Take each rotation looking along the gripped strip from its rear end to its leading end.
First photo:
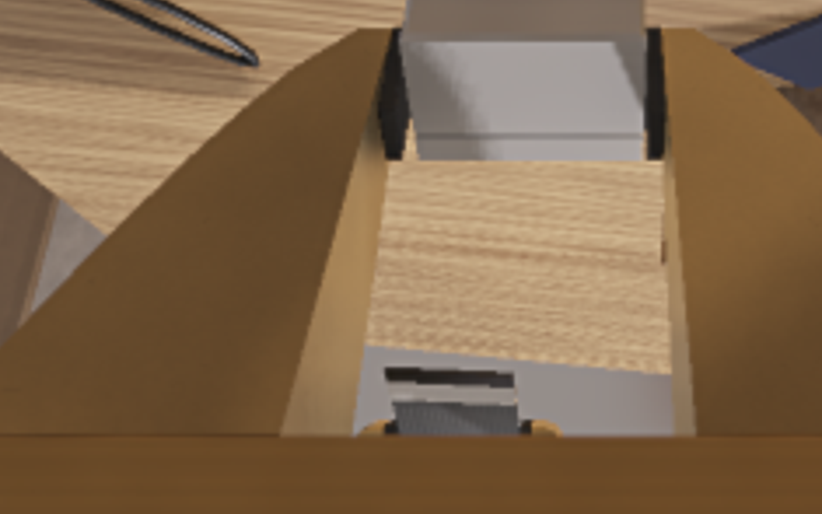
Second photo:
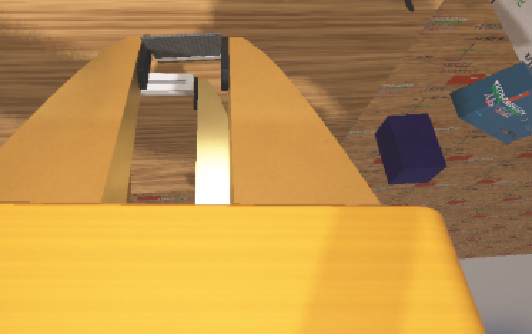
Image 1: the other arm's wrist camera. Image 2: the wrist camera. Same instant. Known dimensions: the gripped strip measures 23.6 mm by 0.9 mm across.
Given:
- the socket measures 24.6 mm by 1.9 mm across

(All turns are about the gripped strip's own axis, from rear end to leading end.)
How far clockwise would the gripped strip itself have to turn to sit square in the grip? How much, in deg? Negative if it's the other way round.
3
